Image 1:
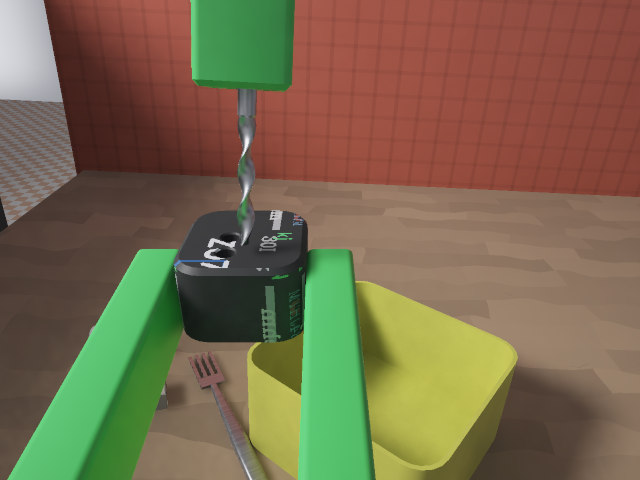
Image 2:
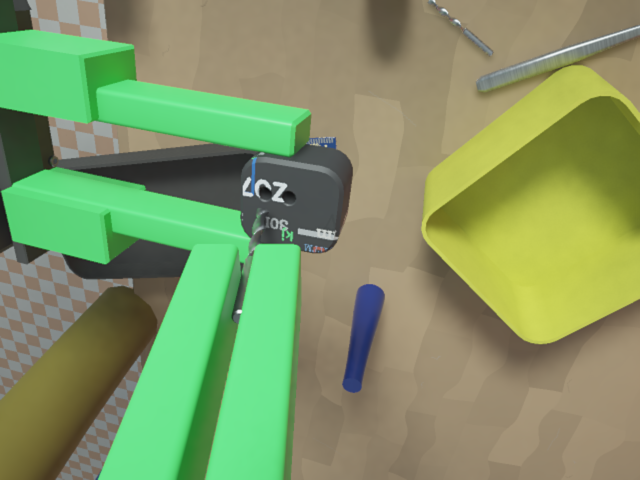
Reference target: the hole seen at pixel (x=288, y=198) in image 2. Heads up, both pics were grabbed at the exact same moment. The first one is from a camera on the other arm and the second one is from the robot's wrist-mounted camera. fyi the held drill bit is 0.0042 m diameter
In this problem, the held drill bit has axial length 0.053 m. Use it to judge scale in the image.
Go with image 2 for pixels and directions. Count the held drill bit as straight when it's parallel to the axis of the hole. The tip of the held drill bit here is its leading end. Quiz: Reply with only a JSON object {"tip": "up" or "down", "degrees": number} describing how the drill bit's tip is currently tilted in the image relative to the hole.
{"tip": "up", "degrees": 4}
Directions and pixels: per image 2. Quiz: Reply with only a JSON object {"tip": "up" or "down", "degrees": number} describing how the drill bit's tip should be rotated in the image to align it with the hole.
{"tip": "down", "degrees": 4}
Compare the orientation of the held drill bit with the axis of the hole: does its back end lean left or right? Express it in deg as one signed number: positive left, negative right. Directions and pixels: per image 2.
-12
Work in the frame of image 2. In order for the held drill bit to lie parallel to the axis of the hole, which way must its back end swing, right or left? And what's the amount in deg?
Left, 12 degrees
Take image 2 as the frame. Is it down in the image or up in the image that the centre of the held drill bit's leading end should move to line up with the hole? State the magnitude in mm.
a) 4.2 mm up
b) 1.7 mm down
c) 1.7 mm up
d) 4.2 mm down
a
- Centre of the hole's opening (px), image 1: (230, 237)
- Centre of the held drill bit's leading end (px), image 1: (245, 243)
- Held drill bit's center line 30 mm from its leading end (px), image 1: (247, 112)
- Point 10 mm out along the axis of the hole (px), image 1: (227, 200)
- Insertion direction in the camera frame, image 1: [0.00, 0.89, 0.46]
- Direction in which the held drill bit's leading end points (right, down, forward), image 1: [-0.05, 0.96, 0.27]
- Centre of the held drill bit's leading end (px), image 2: (263, 210)
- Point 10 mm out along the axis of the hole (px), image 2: (279, 210)
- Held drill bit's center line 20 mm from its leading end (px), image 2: (256, 243)
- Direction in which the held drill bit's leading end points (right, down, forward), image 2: [0.01, -0.53, 0.85]
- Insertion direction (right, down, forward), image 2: [0.21, -0.45, 0.87]
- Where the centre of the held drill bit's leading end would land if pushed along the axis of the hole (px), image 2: (265, 208)
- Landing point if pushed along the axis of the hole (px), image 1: (246, 251)
